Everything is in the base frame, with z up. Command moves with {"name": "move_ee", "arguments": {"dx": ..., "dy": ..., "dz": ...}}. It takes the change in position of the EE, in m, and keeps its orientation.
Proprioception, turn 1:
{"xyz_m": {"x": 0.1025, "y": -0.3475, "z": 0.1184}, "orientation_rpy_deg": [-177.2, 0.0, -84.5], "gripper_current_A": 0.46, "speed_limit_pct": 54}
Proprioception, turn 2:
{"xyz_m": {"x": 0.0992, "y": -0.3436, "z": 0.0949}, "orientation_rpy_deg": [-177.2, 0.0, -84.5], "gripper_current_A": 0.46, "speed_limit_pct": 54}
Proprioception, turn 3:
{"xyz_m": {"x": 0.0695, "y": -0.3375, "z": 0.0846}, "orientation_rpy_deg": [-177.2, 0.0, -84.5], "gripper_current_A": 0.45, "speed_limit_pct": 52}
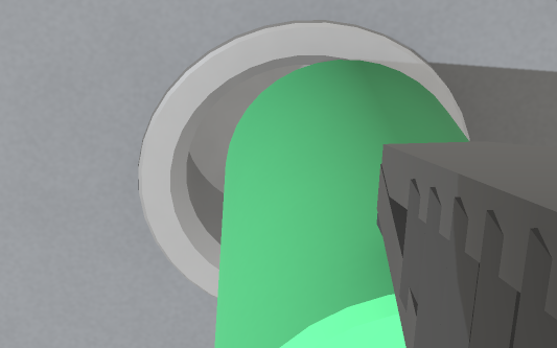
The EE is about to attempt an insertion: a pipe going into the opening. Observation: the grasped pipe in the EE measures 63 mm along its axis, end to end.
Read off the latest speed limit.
52%
